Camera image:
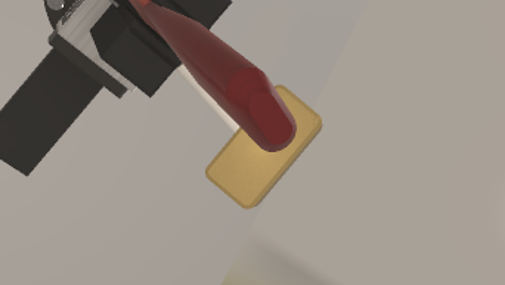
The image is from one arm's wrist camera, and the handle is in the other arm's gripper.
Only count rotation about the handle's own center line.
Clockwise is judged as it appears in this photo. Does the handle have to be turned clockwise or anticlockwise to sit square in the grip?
Anticlockwise
